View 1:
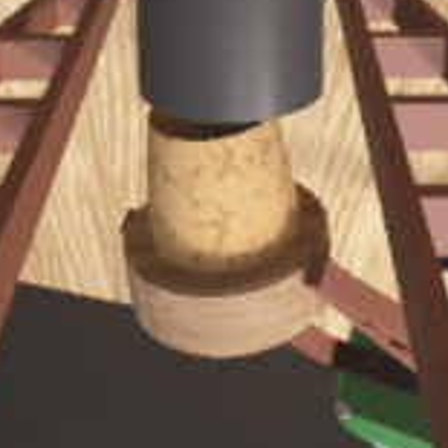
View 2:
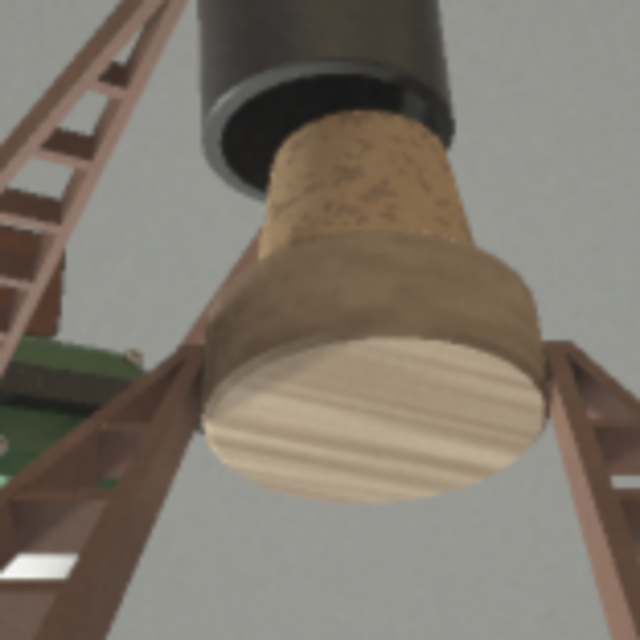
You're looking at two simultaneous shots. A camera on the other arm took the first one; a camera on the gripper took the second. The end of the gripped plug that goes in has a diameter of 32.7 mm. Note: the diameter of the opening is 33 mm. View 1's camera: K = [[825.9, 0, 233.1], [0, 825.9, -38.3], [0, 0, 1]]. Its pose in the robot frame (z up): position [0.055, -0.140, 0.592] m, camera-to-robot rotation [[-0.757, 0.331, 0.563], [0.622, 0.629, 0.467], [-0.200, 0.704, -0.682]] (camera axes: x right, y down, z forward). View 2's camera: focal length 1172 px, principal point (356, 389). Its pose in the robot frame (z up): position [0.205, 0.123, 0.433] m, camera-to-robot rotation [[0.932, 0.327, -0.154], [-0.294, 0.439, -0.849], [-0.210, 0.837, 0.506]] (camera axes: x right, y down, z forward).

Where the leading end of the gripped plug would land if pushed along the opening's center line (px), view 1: (210, 85)
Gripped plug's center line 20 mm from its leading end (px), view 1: (220, 190)
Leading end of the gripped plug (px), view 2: (361, 175)
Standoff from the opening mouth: 5 mm
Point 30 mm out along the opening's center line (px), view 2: (343, 319)
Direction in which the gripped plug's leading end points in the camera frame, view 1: [-0.10, -0.95, -0.30]
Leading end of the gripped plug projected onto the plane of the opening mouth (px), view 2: (358, 146)
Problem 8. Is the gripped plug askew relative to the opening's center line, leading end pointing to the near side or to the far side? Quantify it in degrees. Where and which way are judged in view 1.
Near side, 6 degrees
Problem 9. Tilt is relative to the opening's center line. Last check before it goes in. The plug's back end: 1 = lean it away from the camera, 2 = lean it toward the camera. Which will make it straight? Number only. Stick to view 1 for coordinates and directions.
2
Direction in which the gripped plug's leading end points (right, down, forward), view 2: [-0.05, -0.85, 0.52]
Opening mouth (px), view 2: (329, 143)
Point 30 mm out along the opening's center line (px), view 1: (232, 219)
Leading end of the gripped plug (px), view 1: (210, 108)
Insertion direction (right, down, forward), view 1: [-0.01, -0.98, -0.20]
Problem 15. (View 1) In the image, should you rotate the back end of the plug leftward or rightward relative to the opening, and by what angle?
Leftward, 5°
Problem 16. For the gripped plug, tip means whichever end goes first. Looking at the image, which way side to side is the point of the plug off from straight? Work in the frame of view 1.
Left
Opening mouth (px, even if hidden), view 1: (231, 87)
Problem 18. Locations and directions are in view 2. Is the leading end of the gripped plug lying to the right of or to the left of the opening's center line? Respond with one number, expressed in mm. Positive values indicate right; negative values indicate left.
4
